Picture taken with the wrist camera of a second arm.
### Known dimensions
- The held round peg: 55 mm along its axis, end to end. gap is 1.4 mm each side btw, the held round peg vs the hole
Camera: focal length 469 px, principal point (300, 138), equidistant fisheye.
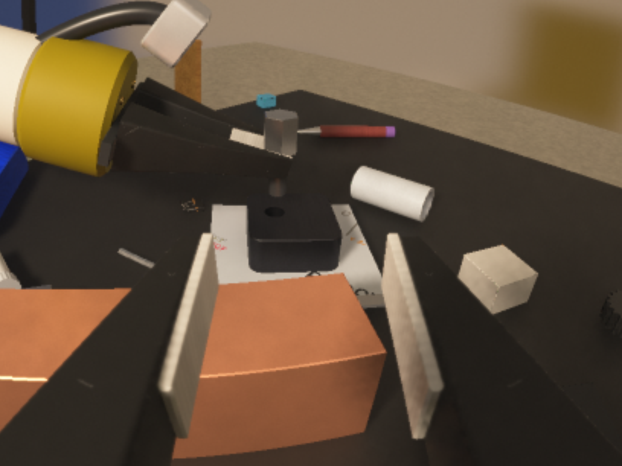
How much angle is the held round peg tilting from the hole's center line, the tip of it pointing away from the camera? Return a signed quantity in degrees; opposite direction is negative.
0
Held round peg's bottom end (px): (277, 194)
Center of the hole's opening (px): (274, 212)
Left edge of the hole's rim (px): (264, 211)
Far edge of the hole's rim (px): (274, 207)
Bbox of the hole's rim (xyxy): [264, 207, 284, 217]
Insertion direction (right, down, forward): [-0.07, 0.93, 0.35]
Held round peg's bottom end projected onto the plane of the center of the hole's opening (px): (276, 211)
